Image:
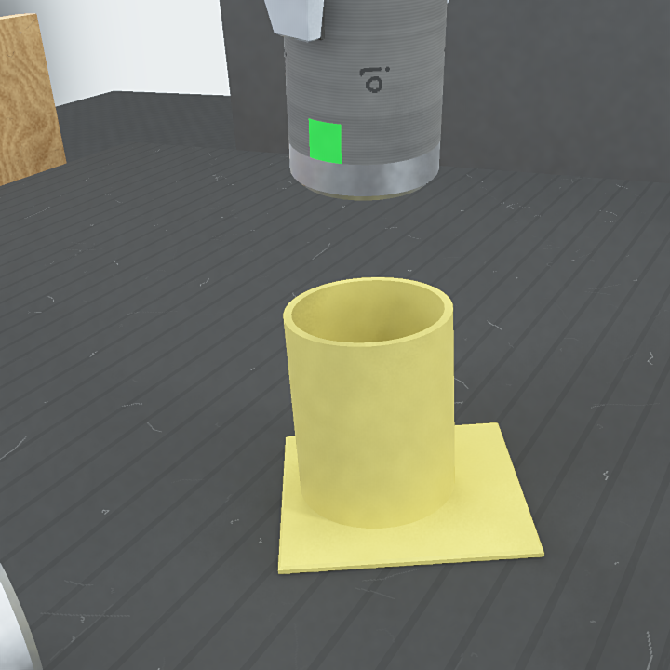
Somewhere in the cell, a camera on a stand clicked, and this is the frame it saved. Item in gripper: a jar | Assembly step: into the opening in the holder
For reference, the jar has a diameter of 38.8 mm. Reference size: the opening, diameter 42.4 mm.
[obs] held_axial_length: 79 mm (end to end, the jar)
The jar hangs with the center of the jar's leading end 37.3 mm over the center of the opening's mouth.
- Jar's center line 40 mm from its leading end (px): (364, 15)

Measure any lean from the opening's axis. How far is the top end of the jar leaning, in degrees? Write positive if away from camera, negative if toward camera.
-7°

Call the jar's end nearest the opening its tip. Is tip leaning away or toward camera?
away
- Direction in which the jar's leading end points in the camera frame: [0.02, 0.84, 0.54]
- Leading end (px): (364, 173)

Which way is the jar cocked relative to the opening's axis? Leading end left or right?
Left

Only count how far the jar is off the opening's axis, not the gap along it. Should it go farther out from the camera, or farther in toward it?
Farther in toward the camera, 3.5 mm.

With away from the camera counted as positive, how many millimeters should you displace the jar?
-3.5 mm
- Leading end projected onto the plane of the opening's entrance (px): (371, 303)
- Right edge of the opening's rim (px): (444, 304)
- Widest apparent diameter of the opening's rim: 153 px
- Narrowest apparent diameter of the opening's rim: 62 px

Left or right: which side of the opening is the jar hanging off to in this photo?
right

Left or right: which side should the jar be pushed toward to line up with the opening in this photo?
left
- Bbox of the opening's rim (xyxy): [291, 280, 444, 342]
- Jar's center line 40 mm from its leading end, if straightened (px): (355, 12)
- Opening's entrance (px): (367, 309)
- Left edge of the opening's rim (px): (291, 313)
